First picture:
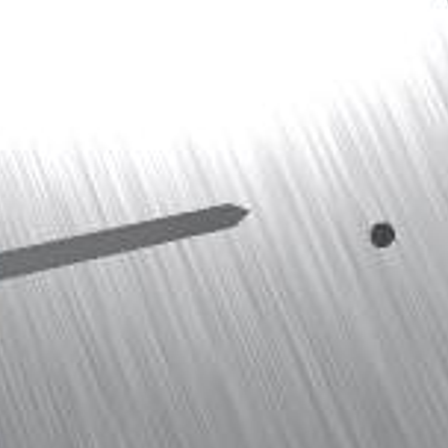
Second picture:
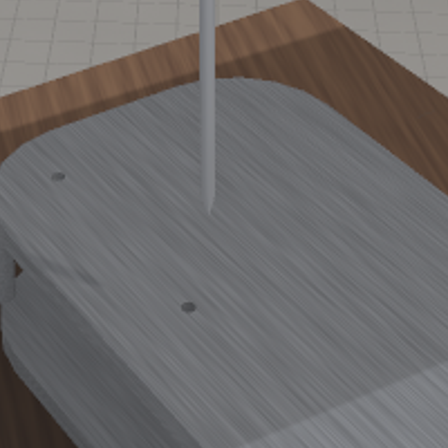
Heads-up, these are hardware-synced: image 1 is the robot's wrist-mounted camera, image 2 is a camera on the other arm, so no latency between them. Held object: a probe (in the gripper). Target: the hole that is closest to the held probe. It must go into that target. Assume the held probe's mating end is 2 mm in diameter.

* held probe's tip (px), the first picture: (248, 211)
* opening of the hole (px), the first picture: (382, 235)
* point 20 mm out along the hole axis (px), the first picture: (260, 222)
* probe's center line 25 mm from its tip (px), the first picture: (71, 250)
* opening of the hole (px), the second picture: (188, 307)
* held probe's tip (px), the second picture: (208, 214)
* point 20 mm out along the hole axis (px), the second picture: (191, 200)
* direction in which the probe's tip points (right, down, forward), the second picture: [-0.01, 0.87, 0.50]
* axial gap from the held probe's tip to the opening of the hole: 18.2 mm
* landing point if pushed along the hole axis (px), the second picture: (204, 310)
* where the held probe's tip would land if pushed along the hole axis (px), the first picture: (359, 223)

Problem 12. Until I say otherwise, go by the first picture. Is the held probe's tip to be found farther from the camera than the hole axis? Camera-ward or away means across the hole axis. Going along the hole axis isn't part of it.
yes

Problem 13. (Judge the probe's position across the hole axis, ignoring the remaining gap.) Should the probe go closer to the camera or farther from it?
Closer

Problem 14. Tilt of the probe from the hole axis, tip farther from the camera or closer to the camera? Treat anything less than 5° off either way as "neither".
neither

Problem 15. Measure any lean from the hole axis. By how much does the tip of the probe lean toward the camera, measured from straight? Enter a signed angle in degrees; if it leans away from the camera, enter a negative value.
-1.8°

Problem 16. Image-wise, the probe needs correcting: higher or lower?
Lower

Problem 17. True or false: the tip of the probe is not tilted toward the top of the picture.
False

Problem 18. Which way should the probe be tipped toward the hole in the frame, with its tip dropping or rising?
dropping

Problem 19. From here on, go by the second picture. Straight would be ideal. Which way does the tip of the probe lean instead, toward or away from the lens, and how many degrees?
Toward the lens, 9.8°

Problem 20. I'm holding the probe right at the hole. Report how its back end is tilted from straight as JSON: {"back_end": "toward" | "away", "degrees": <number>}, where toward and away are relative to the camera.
{"back_end": "away", "degrees": 9.8}
